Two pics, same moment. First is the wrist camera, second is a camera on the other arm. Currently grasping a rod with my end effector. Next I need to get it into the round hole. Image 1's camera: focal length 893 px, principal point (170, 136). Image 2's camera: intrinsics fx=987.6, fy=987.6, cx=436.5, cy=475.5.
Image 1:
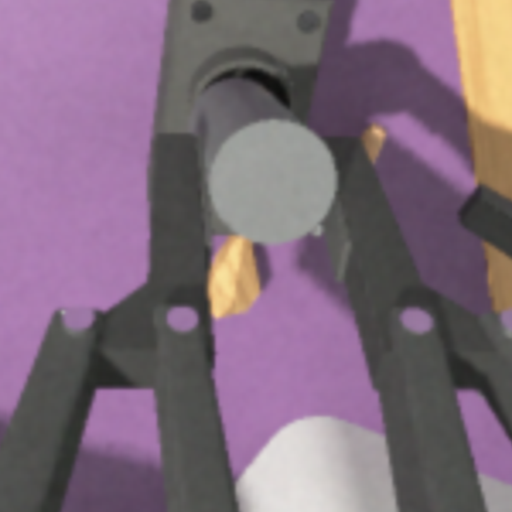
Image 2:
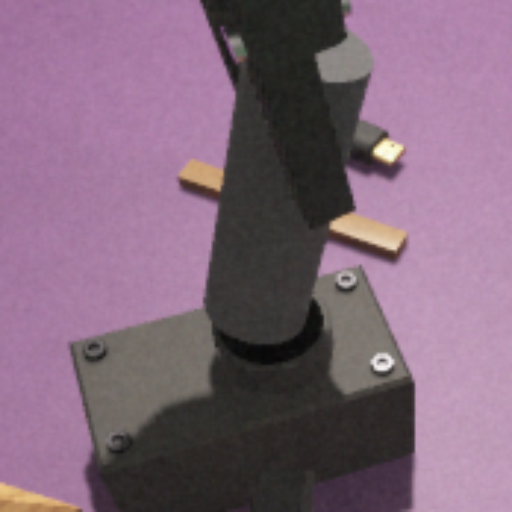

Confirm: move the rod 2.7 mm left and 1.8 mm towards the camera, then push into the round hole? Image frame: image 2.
No. That move goes the wrong way. Swing the rod's back end 18° left and 5° towards the camera, pivoting on its tip. Move the rod 2.7 mm right and 1.8 mm towards the camera. Then push it straight in.
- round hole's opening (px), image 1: (243, 109)
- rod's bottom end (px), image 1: (235, 124)
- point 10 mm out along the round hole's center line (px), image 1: (248, 128)
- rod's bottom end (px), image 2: (255, 307)
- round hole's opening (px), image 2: (271, 322)
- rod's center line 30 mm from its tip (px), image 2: (279, 192)
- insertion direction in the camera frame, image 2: [-0.02, 0.51, 0.86]
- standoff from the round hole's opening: 3.6 mm
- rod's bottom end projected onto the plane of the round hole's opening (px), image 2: (257, 318)
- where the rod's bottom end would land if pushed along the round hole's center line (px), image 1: (233, 117)
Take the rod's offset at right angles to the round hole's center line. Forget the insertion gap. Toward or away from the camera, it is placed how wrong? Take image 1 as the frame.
Too far away from the camera
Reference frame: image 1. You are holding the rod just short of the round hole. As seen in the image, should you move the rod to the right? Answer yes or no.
Yes
